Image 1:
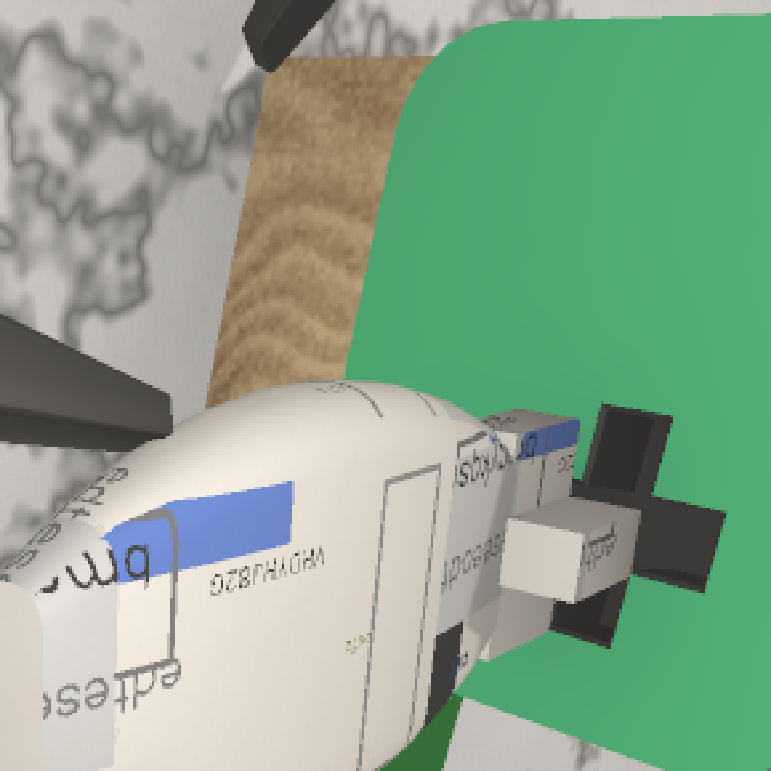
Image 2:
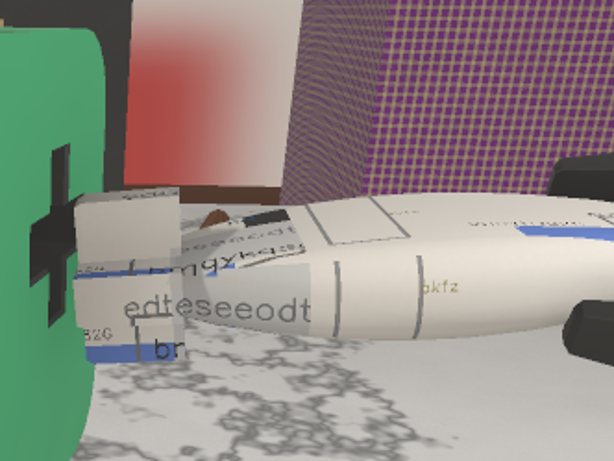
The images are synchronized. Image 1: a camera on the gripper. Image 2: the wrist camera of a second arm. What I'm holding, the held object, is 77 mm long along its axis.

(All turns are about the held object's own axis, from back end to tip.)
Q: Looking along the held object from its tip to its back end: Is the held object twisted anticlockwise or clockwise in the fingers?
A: Anticlockwise

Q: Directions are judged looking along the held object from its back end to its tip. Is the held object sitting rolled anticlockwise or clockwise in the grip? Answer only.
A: Clockwise

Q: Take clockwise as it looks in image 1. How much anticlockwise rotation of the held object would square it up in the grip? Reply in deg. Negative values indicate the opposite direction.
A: 19.7

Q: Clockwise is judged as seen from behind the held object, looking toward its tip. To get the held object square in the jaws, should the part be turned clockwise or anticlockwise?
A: Anticlockwise
